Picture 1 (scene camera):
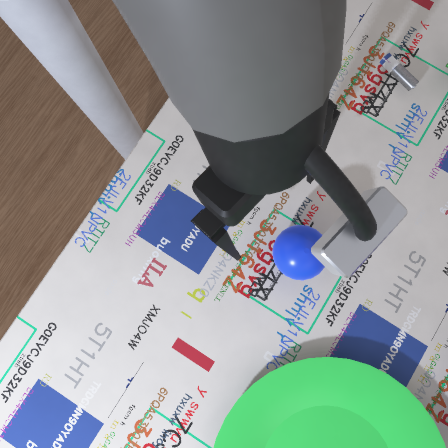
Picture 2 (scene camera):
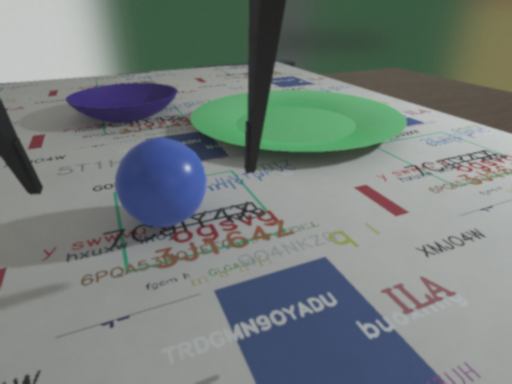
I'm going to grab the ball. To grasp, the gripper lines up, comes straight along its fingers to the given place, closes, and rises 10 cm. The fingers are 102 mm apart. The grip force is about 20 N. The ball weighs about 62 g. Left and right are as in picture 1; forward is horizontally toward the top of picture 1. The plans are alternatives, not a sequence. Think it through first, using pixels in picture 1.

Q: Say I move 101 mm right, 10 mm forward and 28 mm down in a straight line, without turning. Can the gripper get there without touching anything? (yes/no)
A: Path of the gripper's tip: (274, 218) to (363, 213)
Height above the table: 52 mm to 24 mm
After 40 mm, a finger hits the ball at (278, 253).
Answer: no

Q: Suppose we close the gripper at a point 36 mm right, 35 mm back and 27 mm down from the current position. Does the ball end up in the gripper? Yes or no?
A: Open fingertips: (273, 290) and (337, 220)
Their height above the table: 25 mm
Way in: clear.
The fingers overlap it by 34 mm from their tips.
Width at the pads: 57 mm
Once gripped, the pads press on it head-on.
Weight: about 62 g
Center of mass: (300, 252)
The pads can hold that.
Answer: Yes

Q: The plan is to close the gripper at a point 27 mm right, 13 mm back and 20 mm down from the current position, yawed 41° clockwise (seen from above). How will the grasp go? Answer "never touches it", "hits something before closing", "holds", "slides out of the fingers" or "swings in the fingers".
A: Open fingertips: (249, 238) and (345, 229)
Their height above the table: 33 mm
Way in: clear.
The fingers overlap it by 16 mm from their tips.
They meet a corner or a slope.
That's too steep for friction to hold.
Answer: slides out of the fingers
